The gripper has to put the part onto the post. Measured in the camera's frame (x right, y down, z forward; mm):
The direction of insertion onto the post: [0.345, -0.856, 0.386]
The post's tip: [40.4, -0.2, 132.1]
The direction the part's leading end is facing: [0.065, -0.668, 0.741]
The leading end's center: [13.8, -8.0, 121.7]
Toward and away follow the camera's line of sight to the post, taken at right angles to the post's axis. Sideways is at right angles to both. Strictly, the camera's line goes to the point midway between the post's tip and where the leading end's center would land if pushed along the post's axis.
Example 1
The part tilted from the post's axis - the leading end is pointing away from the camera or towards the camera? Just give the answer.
away
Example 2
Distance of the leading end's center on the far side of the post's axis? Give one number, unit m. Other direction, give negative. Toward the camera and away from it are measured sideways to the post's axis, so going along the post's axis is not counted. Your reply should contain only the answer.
-0.0141
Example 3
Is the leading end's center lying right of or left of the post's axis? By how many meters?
0.0252 m left
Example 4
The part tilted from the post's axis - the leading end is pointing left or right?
left
